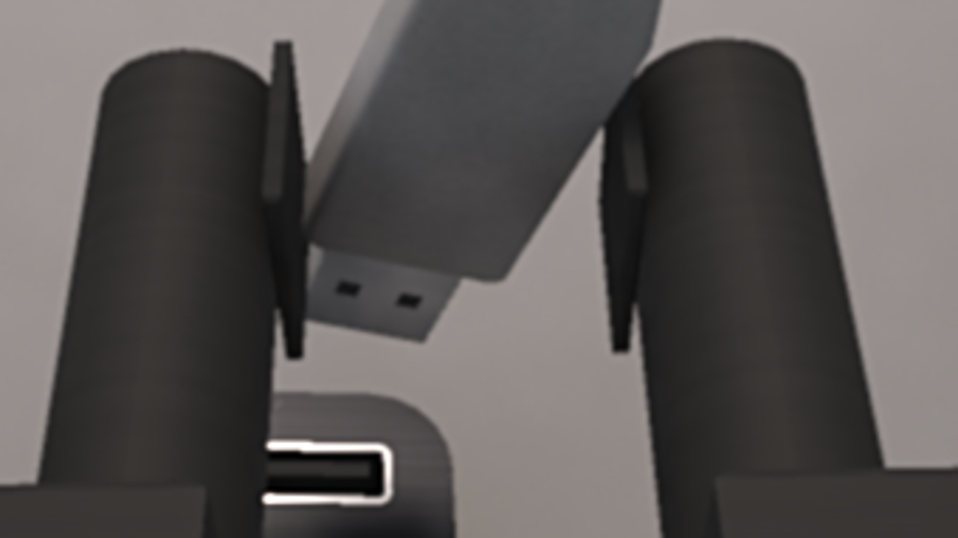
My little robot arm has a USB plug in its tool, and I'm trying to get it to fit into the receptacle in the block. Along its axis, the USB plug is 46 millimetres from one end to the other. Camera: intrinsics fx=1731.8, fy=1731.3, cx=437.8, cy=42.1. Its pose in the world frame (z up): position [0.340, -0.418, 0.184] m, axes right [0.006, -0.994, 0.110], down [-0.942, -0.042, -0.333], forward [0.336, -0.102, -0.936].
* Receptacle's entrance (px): (318, 473)
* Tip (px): (358, 311)
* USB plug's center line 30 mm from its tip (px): (482, 84)
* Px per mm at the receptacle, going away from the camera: 9.6
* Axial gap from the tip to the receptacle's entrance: 21.5 mm
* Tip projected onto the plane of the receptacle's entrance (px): (342, 442)
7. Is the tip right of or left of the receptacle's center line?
Right
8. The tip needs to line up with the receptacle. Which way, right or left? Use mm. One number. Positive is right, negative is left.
-1.9
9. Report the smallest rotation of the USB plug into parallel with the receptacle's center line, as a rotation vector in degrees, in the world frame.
[-13, 0, 6]
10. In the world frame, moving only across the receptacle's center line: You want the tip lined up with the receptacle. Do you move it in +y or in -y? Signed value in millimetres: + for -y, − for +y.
-2.2
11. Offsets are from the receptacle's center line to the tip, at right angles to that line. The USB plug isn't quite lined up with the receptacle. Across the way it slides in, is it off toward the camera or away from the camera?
away
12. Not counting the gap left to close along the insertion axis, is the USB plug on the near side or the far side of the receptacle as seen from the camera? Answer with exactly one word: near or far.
far
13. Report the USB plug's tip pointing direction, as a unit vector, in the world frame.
[-0.40, 0.24, -0.88]
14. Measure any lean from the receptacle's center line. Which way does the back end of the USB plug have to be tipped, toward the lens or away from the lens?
Toward the lens
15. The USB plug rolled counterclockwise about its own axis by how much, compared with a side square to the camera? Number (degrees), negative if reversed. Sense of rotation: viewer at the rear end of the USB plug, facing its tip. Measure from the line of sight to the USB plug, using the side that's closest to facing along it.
22.1
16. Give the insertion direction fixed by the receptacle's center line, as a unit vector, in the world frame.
[-0.41, 0.00, -0.91]
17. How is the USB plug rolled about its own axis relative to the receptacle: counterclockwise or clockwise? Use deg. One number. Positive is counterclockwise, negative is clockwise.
-1.7
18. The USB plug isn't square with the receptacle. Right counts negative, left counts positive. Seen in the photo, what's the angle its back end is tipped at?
-13.7°
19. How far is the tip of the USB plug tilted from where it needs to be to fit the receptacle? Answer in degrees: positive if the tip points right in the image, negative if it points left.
-13.7°
